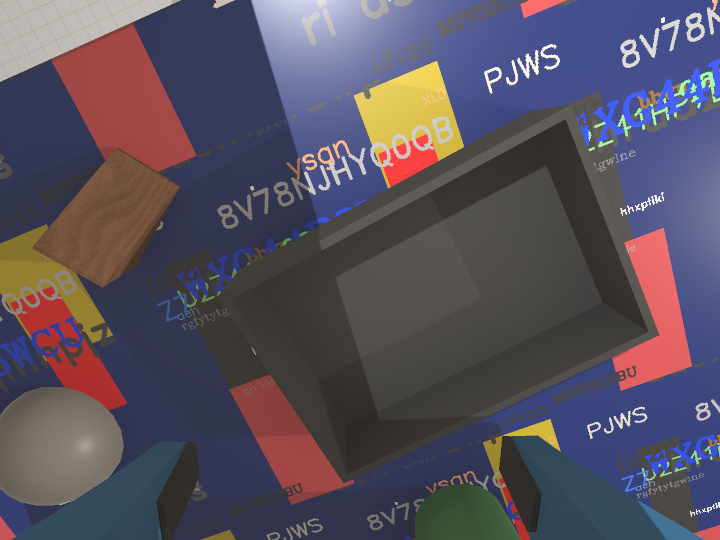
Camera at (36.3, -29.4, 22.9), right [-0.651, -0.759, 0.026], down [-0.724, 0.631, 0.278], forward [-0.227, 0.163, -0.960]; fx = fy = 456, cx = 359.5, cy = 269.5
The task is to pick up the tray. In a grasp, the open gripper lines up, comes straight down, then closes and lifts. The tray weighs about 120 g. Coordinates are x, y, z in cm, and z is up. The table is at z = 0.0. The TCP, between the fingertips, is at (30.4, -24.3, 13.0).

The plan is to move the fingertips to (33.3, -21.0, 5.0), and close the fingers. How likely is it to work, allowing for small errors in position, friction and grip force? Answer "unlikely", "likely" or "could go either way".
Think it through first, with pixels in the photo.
Open fingertips: (154, 330) and (338, 328)
Their height above the table: 5.0 cm
Way in: clear.
Between the pads: nothing. They close 0.9 cm short of it.
Answer: unlikely
